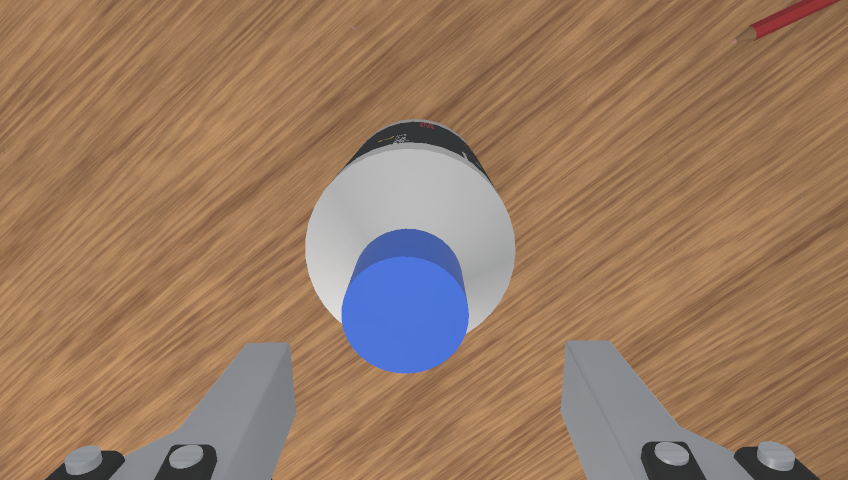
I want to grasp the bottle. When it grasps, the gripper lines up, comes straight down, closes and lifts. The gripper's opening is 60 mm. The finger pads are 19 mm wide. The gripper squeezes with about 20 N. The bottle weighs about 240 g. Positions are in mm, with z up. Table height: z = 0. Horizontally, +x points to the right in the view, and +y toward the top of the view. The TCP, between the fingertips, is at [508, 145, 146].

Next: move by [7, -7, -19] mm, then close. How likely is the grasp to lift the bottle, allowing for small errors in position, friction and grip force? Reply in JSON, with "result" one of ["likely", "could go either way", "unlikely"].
{"result": "unlikely"}

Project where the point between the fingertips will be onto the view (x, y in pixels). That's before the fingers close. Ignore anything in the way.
[455, 362]

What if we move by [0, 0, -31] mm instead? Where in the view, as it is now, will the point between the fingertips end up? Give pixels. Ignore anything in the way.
[427, 318]

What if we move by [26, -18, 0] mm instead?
[538, 446]

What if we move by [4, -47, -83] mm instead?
[437, 371]
